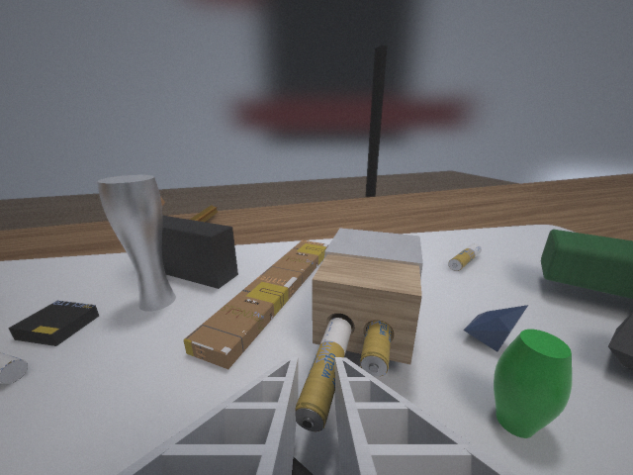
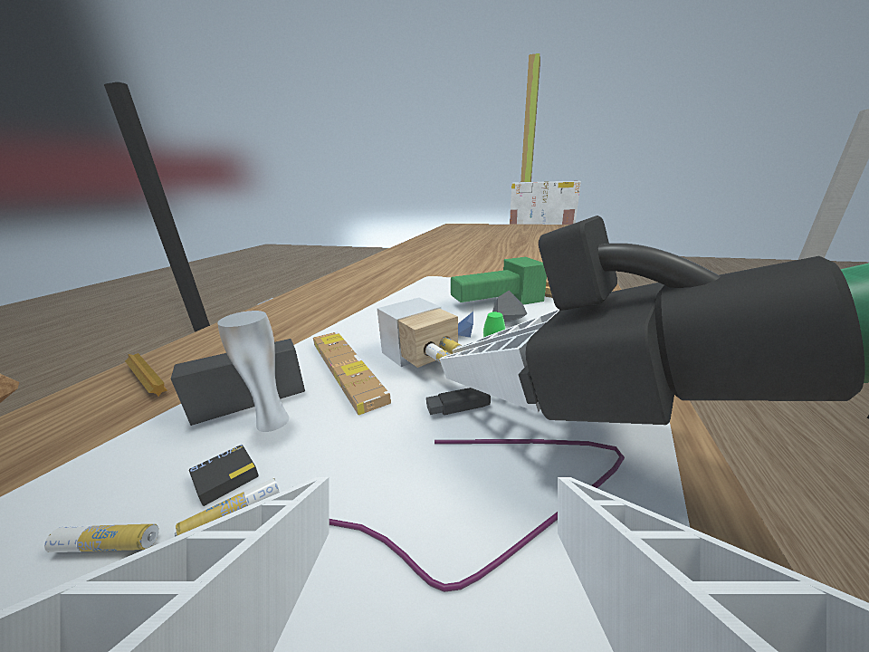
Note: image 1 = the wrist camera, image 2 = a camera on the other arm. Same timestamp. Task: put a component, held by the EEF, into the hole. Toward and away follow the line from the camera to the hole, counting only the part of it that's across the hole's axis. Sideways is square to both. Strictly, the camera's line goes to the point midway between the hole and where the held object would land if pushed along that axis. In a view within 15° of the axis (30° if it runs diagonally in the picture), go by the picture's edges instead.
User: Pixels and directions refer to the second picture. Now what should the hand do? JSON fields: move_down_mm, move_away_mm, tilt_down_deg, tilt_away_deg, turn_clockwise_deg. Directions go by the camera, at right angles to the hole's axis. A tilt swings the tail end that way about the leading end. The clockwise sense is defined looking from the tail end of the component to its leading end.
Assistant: {"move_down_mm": 0.1, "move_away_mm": -0.1, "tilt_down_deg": 0, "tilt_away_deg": 0, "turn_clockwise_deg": 0}
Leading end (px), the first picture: [340, 327]
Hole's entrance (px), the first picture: [340, 325]
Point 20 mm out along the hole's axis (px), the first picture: [329, 358]
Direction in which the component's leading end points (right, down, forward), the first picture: [0.29, -0.36, 0.89]
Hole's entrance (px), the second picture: [429, 348]
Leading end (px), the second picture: [430, 349]
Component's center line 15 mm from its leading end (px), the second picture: [440, 355]
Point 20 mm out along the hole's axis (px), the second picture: [443, 357]
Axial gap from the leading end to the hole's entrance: 1.2 mm
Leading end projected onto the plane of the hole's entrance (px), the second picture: [429, 348]
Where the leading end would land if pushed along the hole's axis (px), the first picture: [340, 325]
